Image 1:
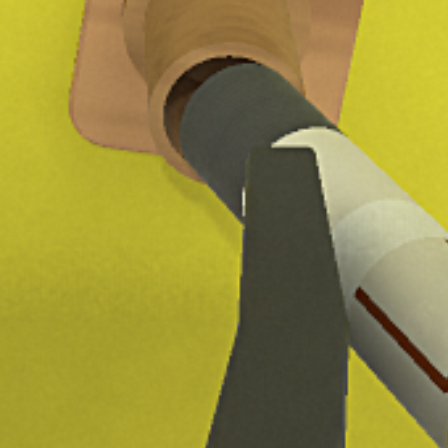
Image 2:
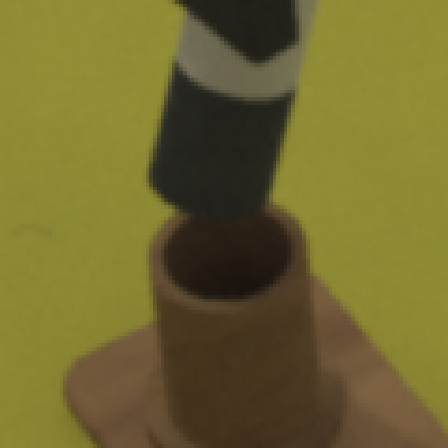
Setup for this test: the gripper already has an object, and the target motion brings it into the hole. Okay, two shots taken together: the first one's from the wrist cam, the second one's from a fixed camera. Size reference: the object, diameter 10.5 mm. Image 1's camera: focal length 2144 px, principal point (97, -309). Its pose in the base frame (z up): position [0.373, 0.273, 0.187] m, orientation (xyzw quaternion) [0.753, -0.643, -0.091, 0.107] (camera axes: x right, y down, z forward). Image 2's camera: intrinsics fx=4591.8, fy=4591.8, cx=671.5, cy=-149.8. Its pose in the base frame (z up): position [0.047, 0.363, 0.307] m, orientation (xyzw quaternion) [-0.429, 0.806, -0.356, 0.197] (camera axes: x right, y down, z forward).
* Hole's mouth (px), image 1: (228, 115)
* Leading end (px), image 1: (236, 120)
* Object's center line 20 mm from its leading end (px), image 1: (349, 238)
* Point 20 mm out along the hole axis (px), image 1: (243, 239)
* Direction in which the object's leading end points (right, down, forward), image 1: [-0.36, -0.25, 0.90]
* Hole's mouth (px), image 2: (227, 253)
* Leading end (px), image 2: (207, 189)
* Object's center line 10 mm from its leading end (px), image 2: (231, 89)
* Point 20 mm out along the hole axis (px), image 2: (209, 85)
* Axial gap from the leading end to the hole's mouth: 5.6 mm
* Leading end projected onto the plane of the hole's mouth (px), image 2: (212, 235)
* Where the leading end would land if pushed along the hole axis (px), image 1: (232, 89)
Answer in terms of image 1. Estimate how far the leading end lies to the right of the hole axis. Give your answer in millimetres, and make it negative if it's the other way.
0.6
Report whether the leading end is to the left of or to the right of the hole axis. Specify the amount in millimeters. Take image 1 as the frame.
0.6 mm right
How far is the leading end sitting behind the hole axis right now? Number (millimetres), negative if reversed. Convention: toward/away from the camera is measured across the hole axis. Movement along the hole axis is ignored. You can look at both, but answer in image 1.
-2.4
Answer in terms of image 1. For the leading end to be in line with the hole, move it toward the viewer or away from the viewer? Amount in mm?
2.4 mm away
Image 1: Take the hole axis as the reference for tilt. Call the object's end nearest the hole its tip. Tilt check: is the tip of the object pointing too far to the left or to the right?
left
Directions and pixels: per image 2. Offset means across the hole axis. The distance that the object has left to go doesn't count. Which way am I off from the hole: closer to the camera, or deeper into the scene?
Deeper into the scene.
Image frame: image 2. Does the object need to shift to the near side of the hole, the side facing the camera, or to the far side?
near
